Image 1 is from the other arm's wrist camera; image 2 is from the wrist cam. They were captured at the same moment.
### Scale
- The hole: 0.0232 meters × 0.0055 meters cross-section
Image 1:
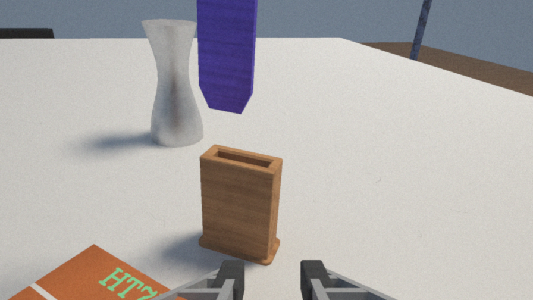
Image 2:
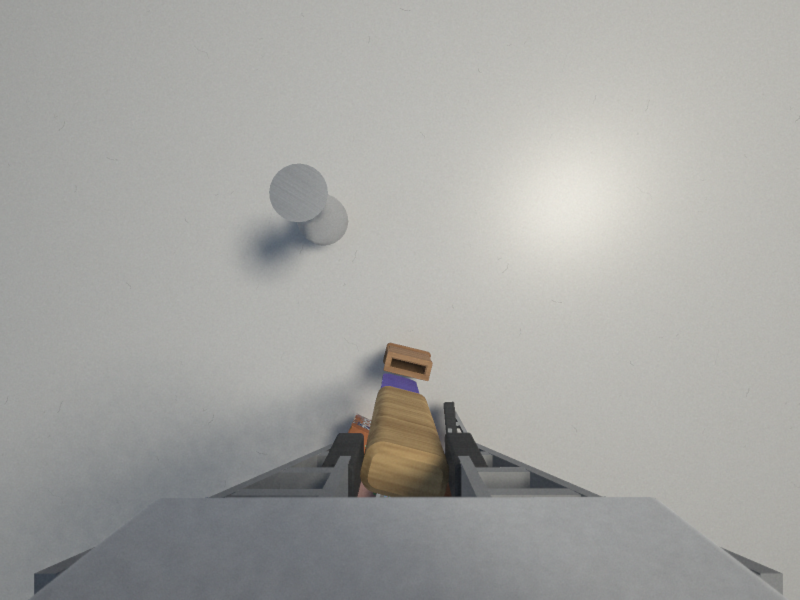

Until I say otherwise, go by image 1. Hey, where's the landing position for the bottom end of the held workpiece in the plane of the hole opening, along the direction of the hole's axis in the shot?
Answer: [225, 160]
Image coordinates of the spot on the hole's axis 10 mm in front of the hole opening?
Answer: [242, 134]
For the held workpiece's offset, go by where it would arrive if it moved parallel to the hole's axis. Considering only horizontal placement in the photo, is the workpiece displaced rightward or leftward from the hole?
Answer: It's displaced leftward.
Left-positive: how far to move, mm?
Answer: -6.3 mm
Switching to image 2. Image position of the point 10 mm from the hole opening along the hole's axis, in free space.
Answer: [408, 368]
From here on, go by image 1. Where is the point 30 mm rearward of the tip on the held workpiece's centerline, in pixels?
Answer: [226, 22]
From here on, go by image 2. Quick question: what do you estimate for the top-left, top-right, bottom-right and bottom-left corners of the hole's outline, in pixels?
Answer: [392, 358], [426, 366], [424, 374], [390, 366]
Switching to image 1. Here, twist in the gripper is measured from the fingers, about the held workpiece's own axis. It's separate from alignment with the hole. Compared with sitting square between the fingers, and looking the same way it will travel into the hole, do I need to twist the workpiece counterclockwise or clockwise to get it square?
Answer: counterclockwise
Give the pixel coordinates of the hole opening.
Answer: [241, 157]
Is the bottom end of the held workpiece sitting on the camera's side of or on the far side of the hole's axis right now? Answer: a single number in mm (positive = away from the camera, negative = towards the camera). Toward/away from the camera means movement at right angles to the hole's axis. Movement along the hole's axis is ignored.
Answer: -2.4
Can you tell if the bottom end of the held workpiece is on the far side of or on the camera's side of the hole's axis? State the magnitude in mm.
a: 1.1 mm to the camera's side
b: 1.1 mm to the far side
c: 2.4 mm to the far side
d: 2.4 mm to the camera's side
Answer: d
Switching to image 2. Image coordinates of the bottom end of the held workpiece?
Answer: [399, 377]
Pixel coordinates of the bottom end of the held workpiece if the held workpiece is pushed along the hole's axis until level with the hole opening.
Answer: [399, 371]
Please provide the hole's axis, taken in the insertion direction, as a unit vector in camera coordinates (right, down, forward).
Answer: [0.00, 0.01, 1.00]
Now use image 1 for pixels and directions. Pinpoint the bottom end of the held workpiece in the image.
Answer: [225, 110]
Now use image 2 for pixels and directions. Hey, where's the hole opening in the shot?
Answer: [408, 366]
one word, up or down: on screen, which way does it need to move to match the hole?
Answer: up
